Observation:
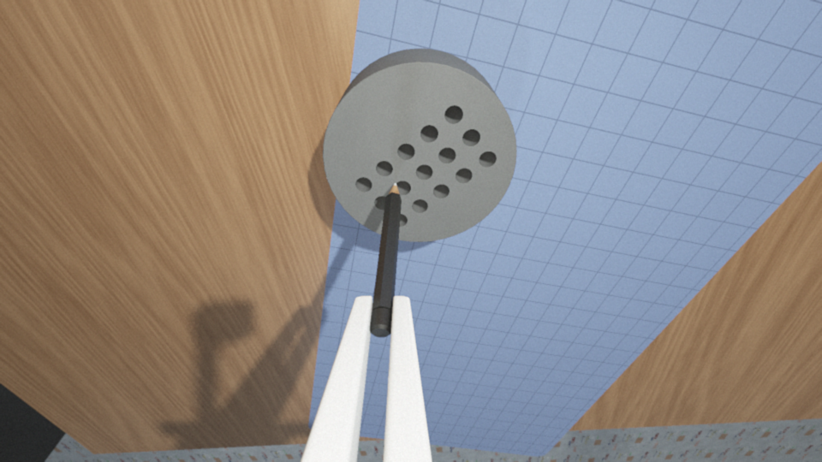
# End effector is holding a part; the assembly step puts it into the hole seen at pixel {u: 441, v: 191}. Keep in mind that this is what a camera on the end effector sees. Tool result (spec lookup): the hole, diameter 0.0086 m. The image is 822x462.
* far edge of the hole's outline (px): (441, 198)
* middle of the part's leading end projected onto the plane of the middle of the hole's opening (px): (395, 181)
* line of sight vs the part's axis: 37°
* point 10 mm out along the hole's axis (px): (442, 201)
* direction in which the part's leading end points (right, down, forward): [0.03, -0.70, 0.72]
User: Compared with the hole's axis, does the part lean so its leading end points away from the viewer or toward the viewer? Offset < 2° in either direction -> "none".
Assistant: toward
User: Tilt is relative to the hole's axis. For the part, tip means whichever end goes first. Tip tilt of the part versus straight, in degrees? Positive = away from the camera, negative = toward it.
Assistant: -9°
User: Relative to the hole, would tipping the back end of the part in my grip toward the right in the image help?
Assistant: Yes
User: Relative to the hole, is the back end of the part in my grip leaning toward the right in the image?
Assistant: No
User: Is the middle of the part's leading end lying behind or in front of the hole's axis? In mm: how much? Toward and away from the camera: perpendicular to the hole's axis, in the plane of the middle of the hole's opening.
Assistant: in front, 6 mm
